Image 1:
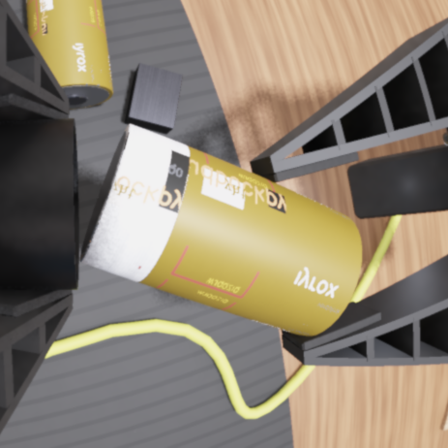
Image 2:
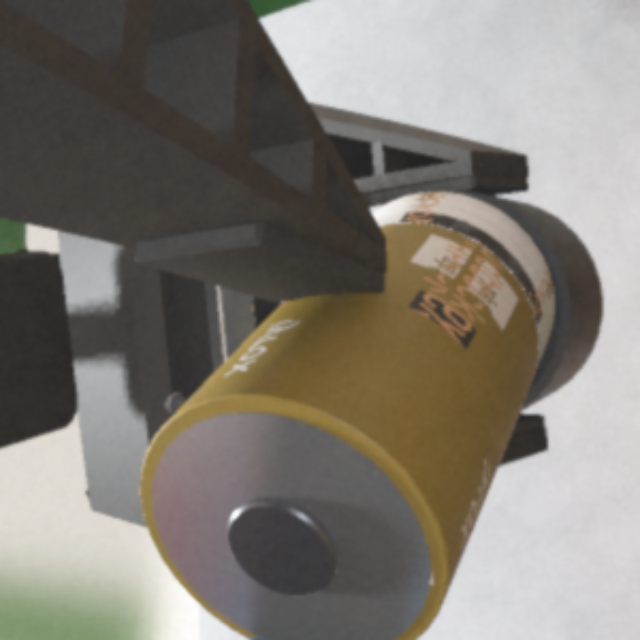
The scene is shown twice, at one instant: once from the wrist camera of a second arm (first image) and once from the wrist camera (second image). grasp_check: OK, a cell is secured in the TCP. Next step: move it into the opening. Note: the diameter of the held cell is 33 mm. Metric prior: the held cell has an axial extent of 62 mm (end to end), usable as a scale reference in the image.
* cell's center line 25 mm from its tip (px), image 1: (202, 229)
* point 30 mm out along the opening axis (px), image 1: (207, 201)
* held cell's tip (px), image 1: (103, 192)
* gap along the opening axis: 6 mm
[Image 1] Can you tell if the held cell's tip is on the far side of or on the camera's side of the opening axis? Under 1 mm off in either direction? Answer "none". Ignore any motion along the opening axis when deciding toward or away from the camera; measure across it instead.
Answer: far side
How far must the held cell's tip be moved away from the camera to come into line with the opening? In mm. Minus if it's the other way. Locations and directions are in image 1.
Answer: -1
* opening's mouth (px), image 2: (452, 310)
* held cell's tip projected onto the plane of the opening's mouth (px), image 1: (76, 192)
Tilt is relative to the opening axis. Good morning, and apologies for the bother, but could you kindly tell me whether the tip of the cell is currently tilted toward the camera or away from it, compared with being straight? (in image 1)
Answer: Toward
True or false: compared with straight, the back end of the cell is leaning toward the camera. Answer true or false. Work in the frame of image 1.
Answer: false
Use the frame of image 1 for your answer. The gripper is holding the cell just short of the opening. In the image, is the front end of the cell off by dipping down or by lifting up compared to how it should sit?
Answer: up
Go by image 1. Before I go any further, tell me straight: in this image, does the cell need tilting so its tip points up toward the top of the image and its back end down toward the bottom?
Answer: No
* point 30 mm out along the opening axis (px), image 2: (372, 324)
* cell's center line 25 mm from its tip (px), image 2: (396, 372)
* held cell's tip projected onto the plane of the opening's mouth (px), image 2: (459, 294)
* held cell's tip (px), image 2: (446, 296)
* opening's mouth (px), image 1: (76, 204)
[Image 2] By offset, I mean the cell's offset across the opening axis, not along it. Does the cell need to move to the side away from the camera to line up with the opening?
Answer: Yes
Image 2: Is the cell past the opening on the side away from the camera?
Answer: No
